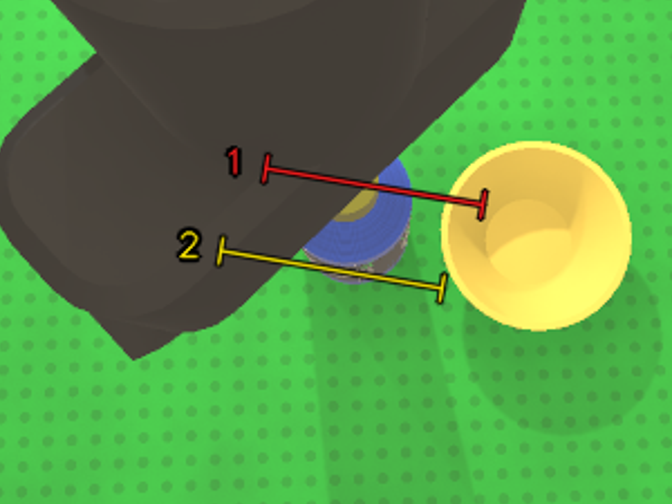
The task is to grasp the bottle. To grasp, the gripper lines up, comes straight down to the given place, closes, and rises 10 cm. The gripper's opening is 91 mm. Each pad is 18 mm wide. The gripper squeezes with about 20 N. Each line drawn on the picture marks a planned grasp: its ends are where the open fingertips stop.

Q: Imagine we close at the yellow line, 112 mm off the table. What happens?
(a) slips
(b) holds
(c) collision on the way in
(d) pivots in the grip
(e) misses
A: e
